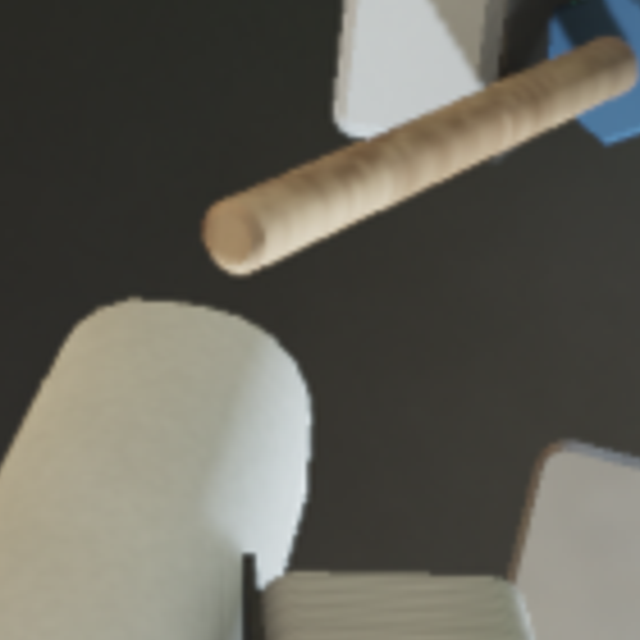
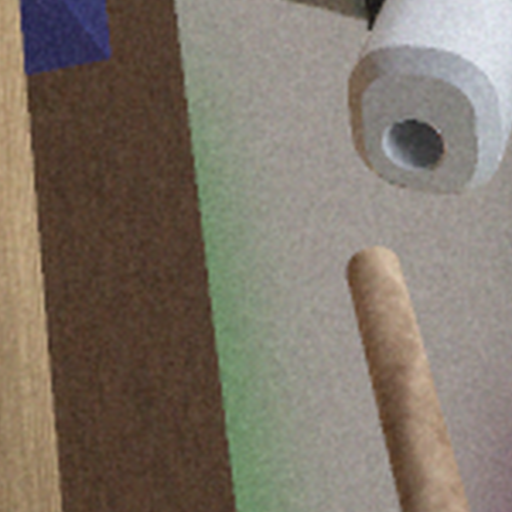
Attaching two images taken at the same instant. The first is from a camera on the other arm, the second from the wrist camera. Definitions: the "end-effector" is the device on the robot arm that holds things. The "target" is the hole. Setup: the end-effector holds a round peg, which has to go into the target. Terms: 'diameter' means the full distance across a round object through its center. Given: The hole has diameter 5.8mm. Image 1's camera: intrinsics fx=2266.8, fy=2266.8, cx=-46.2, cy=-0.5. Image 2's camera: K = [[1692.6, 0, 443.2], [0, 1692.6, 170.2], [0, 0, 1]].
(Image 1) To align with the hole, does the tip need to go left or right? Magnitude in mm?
right, 0.7 mm
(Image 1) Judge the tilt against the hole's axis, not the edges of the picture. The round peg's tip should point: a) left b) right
b
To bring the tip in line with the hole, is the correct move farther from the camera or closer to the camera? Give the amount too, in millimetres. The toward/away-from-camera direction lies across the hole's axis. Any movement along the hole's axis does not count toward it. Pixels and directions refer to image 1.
farther, 1.7 mm
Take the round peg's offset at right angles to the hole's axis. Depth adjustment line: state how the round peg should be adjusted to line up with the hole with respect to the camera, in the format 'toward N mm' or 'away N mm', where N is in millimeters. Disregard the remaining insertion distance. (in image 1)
away 1.7 mm
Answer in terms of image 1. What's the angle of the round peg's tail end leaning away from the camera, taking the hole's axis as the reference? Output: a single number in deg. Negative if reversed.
1
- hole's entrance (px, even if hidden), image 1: (177, 391)
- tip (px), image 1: (228, 239)
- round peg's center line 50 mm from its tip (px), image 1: (573, 82)
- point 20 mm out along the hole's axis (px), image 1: (241, 234)
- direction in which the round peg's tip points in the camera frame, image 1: [-0.65, 0.18, -0.73]
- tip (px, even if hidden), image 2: (372, 265)
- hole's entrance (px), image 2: (414, 146)
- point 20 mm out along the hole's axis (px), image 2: (360, 281)
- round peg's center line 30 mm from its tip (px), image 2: (427, 479)
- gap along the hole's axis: 15.8 mm
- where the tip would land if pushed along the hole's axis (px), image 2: (413, 160)
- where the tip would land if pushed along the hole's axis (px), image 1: (176, 365)
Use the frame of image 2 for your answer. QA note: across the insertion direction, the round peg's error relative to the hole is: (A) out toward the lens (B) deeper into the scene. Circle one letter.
B
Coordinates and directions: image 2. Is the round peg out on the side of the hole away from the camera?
Yes
